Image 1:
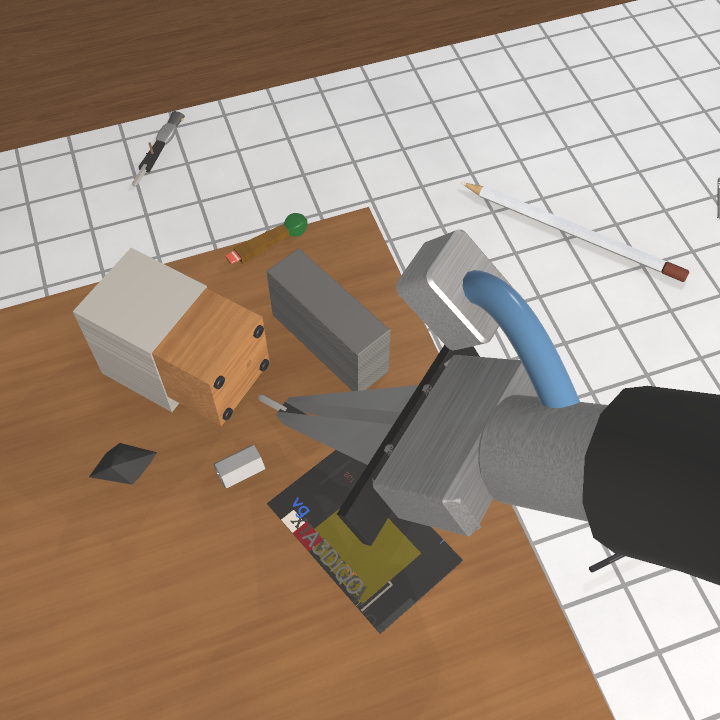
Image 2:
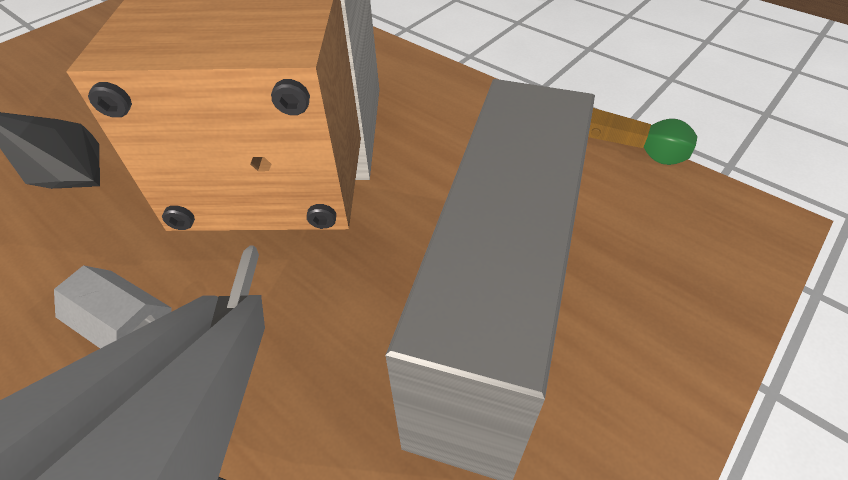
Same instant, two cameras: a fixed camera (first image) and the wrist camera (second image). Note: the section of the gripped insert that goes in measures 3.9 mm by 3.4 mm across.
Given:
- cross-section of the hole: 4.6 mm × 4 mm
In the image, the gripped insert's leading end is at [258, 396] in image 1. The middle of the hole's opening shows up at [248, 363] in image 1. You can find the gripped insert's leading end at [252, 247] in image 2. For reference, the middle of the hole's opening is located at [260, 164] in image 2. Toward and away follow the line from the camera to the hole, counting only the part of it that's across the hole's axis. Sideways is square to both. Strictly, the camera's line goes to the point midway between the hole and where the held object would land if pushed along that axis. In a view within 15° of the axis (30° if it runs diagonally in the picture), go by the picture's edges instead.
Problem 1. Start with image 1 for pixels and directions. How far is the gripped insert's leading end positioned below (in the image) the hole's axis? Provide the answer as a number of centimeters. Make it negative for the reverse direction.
+1.23
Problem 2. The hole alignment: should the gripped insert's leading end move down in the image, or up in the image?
Up
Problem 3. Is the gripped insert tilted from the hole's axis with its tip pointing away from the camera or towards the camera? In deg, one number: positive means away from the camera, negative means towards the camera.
0
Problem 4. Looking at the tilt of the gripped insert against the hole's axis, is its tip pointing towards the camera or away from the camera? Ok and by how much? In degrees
0 deg
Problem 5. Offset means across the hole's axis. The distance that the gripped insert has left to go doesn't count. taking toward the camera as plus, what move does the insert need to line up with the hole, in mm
+15.0 mm
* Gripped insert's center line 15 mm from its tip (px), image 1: [282, 409]
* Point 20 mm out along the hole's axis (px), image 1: [282, 381]
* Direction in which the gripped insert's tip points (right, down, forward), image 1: [-0.86, -0.44, 0.26]
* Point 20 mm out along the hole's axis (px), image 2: [238, 237]
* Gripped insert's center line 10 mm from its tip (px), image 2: [242, 283]
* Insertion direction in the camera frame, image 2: [0.01, -0.77, 0.64]
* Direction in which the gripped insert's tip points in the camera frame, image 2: [0.01, -0.77, 0.64]
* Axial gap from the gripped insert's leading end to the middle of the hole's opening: 0.74 cm
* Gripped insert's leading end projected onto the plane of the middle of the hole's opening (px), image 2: [259, 223]
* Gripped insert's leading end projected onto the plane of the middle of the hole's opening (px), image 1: [246, 389]
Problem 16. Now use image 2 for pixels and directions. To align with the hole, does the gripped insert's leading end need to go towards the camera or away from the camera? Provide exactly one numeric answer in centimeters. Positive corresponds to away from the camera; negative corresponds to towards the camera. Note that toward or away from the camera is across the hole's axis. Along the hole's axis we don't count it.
-1.91
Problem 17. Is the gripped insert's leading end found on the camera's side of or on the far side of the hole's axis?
Far side
